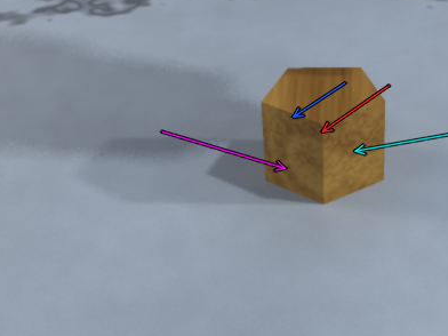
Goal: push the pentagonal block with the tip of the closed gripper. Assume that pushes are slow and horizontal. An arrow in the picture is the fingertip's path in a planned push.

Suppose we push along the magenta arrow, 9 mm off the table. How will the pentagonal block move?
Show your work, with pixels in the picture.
The push goes from (161, 131) to (285, 168).
In the picture, it goes mostly right.
The center of mass is at (324, 131). Projected to the push's height, it's at (324, 146).
The push's line passes below the center of mass.
Pushing right, below the center of mass, turns it counterclockwise.
Answer: It slides, and turns counterclockwise by about 35° (seen from above).
